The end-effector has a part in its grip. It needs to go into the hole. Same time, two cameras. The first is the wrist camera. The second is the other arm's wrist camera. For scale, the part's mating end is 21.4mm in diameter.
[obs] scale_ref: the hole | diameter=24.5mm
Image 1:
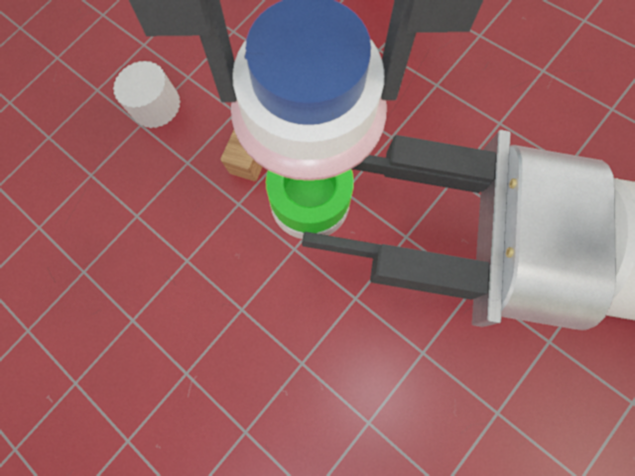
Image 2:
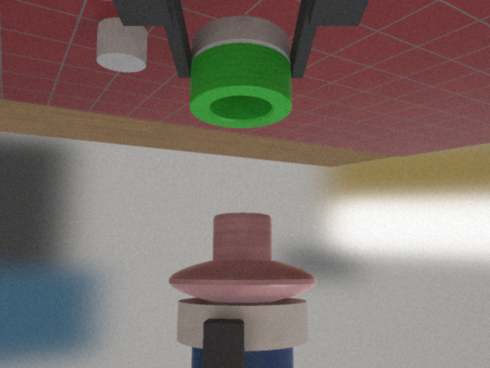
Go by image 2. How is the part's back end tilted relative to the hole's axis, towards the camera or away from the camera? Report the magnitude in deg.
0°
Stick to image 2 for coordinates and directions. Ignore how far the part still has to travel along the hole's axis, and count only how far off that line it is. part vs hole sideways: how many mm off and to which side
0.6 mm, right
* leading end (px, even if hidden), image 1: (309, 139)
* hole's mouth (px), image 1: (309, 181)
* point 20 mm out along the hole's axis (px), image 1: (309, 162)
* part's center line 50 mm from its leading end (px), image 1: (308, 56)
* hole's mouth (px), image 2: (240, 110)
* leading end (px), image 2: (242, 216)
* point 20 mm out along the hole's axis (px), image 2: (240, 159)
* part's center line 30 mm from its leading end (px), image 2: (242, 301)
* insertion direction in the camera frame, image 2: [0.00, -0.97, 0.23]
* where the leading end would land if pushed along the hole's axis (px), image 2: (242, 110)
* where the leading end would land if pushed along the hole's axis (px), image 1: (309, 182)
